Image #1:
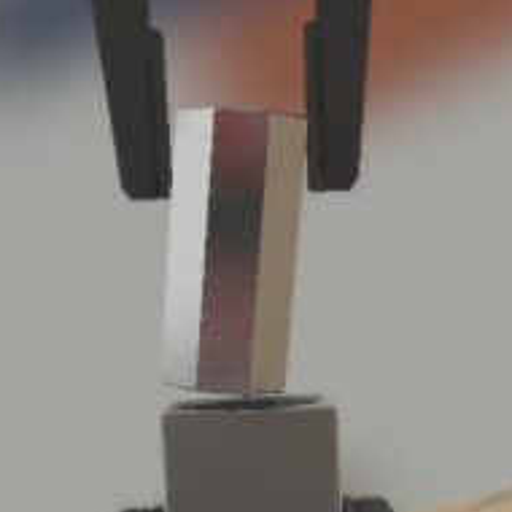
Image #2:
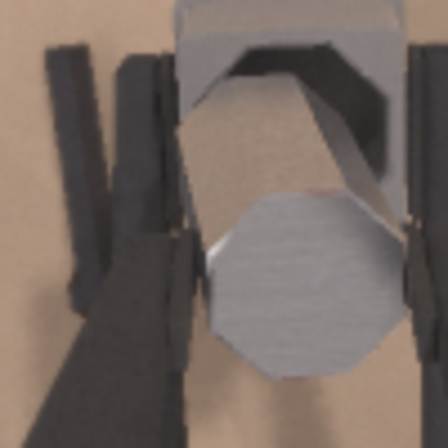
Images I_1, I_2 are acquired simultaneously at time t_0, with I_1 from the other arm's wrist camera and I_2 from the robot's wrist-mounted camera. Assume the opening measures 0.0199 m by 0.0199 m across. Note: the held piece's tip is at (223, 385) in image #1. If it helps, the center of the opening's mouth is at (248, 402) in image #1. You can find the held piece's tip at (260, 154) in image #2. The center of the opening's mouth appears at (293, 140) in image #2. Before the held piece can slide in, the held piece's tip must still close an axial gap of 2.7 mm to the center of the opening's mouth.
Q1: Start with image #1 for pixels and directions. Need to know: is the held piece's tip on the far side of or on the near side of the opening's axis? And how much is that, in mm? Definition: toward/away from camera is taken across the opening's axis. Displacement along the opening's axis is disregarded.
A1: near side, 0.6 mm
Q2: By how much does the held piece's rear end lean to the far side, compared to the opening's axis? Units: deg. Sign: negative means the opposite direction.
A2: -4
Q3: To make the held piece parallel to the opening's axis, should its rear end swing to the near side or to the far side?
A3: far side
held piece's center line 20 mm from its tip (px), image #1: (233, 240)
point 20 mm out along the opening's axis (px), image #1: (242, 259)
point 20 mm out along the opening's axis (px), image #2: (294, 193)
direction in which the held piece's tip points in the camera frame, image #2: [-0.10, -0.35, 0.93]
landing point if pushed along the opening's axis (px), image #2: (260, 147)
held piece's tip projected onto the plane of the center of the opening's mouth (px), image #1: (224, 404)
